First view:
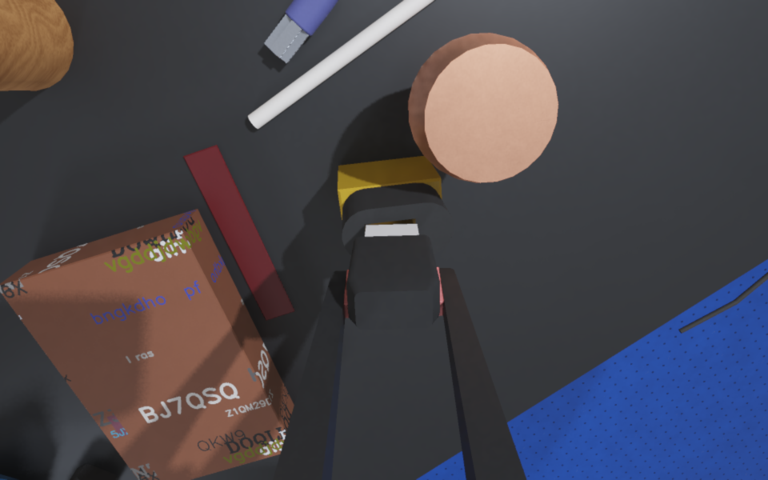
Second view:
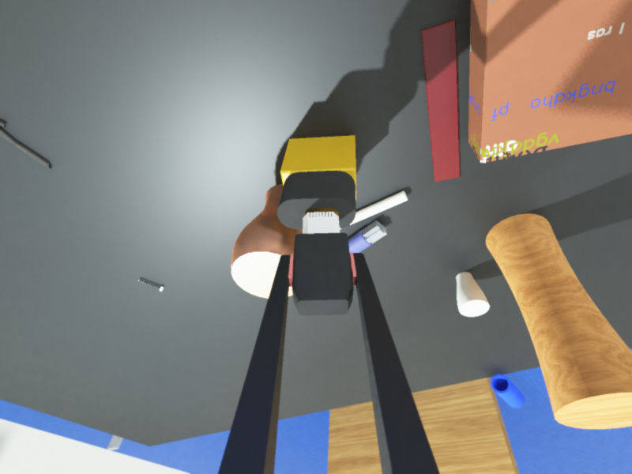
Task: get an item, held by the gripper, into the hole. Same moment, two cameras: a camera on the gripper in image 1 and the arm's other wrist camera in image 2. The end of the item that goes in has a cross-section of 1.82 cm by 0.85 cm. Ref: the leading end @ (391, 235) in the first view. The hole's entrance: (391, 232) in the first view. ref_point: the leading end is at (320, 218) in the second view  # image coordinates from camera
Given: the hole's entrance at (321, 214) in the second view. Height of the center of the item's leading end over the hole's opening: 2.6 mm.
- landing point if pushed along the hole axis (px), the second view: (321, 214)
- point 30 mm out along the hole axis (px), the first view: (399, 269)
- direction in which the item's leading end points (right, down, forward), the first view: [0.00, -0.38, 0.93]

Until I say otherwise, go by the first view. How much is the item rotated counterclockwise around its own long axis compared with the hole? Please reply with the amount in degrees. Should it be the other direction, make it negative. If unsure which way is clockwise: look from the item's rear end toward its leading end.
-3.8
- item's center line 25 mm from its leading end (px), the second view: (321, 254)
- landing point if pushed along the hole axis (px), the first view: (391, 232)
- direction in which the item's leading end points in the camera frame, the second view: [-0.01, -0.71, 0.70]
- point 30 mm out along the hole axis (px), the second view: (317, 256)

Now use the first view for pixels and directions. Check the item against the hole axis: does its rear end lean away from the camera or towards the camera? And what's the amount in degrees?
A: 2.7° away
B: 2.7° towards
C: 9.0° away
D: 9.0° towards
B

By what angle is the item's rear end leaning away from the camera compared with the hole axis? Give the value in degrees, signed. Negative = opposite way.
-2.7
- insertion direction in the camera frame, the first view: [-0.08, -0.40, 0.91]
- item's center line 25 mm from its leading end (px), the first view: (392, 264)

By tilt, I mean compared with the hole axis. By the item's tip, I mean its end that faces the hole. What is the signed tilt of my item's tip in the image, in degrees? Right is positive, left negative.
4.2°

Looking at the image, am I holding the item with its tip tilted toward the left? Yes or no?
No

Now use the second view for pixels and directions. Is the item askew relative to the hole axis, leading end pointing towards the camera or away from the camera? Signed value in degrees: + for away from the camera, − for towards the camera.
-1.5
